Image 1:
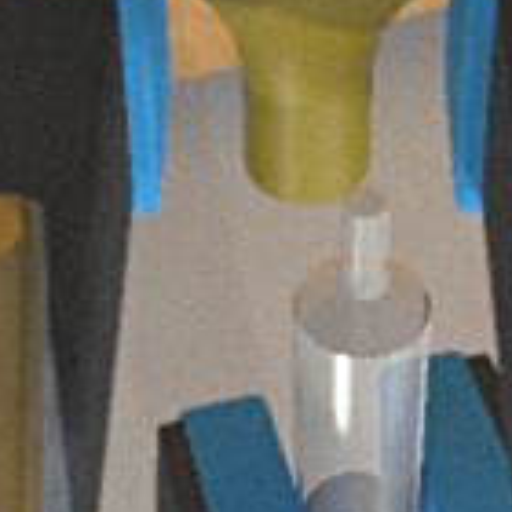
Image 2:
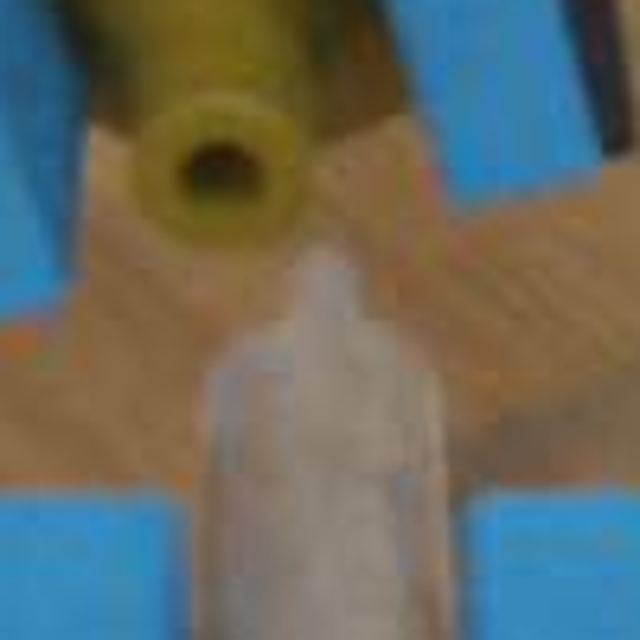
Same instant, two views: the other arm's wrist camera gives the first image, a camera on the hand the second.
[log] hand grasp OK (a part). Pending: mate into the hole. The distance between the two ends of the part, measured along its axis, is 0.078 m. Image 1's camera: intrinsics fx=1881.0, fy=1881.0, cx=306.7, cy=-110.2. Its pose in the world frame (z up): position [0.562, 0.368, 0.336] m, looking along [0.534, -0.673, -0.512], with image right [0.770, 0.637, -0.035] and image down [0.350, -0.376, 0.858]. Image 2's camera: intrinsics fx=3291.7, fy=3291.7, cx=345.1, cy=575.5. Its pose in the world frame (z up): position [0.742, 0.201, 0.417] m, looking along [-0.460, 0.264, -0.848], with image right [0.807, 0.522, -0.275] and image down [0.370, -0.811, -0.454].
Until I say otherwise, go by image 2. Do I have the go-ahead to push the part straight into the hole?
No. Move the part 5 mm left and 1 mm toward the camera. Then slide it straight in.
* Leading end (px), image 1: (365, 202)
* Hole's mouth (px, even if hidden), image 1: (307, 163)
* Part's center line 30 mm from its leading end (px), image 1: (358, 436)
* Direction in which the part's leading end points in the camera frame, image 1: [0.00, -0.81, -0.59]
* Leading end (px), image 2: (321, 275)
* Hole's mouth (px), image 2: (222, 180)
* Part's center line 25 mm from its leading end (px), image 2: (322, 569)
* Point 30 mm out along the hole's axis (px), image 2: (208, 515)
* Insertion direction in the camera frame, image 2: [-0.01, -0.61, 0.79]
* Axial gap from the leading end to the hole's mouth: 7 mm
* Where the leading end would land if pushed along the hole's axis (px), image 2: (321, 203)
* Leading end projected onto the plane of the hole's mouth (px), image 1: (366, 137)
